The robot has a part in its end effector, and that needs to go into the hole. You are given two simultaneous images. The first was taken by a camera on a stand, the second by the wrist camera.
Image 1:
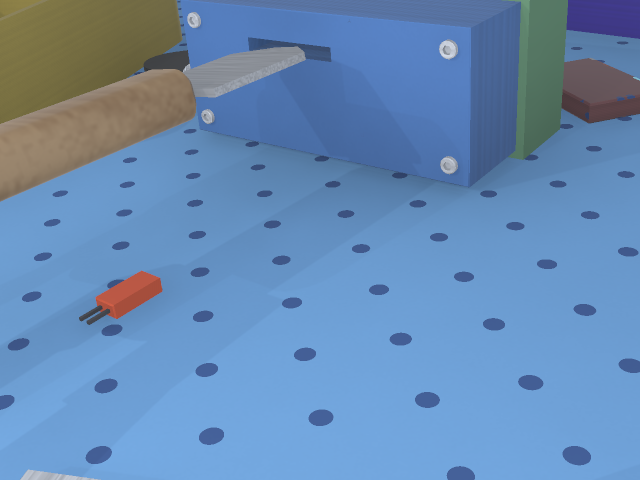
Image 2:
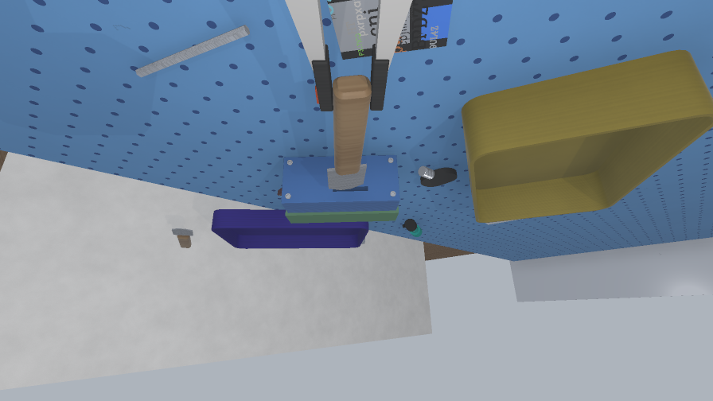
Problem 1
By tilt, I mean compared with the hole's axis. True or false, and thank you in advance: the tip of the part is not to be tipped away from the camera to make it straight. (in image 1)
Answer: False
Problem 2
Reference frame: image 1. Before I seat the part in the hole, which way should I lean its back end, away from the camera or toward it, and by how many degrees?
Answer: Toward the camera, by 3.0 degrees.
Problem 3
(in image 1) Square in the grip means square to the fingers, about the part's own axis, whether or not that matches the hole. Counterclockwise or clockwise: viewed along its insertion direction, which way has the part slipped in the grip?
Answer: It has slipped counterclockwise in the grip.
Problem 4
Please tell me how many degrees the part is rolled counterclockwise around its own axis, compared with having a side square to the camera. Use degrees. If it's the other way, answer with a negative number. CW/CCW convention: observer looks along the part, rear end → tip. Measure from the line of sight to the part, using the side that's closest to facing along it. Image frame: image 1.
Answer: -13.6
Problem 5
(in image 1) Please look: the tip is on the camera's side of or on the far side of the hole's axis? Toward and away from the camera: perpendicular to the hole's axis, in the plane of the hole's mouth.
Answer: Camera's side
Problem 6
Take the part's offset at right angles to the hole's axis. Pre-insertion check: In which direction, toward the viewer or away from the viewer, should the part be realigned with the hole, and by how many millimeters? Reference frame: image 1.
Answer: Away from the viewer, 4.0 mm
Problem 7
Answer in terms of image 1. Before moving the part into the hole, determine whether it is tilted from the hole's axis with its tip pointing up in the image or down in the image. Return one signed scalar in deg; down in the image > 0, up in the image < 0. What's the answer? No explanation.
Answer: 1.0
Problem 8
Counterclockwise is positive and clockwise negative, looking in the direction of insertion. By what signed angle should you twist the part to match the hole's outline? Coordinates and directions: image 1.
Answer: -8.2°
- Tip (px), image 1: [286, 48]
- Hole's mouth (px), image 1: [288, 49]
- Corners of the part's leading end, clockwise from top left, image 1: [275, 47], [297, 46], [298, 50], [276, 51]
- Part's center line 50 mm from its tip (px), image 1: [143, 105]
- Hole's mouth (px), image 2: [350, 188]
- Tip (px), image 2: [345, 188]
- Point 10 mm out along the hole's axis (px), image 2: [350, 184]
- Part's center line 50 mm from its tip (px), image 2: [347, 160]
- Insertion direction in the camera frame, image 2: [-0.01, 0.34, 0.94]
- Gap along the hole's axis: 4.9 mm
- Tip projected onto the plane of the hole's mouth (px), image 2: [345, 191]
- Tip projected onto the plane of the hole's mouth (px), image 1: [298, 44]
